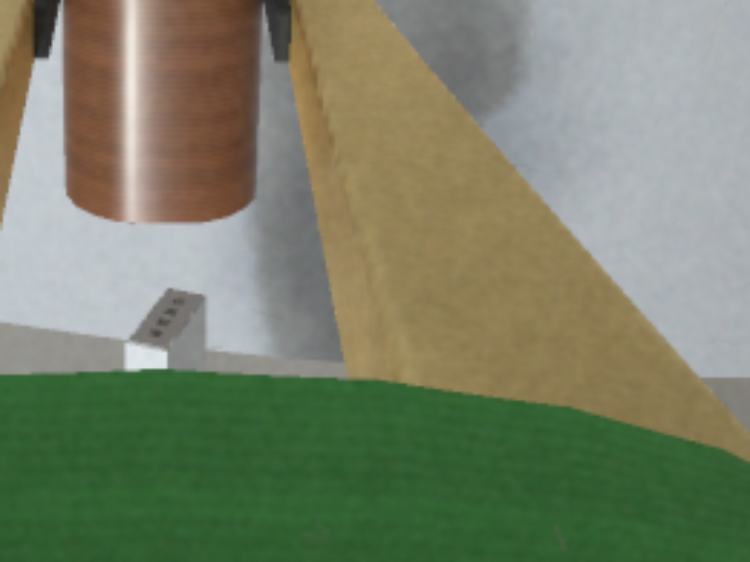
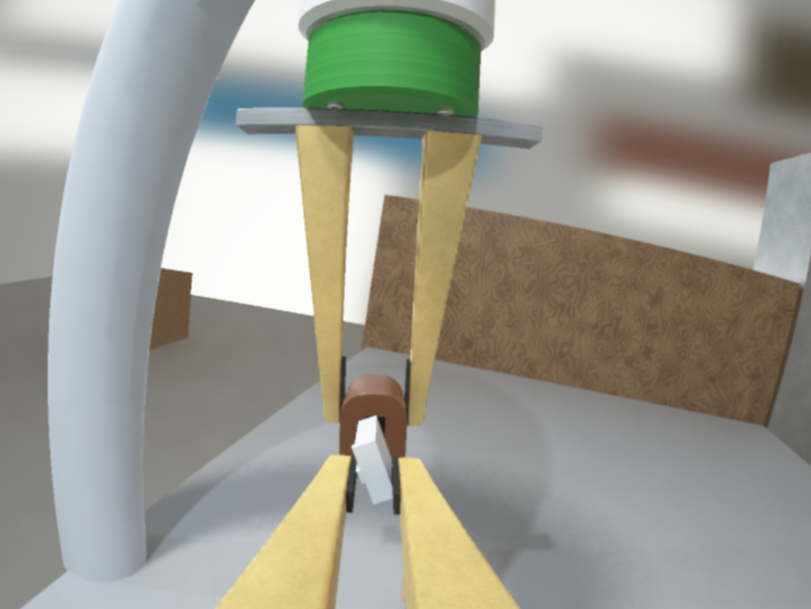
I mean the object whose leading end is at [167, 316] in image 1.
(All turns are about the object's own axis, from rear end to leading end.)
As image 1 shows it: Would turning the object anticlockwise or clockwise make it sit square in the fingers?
anticlockwise
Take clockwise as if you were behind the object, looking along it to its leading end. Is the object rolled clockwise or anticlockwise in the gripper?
anticlockwise
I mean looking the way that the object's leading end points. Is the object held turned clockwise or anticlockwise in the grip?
anticlockwise
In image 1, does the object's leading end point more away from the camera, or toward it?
toward
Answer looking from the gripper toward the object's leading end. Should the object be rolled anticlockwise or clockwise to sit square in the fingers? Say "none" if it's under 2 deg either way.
clockwise
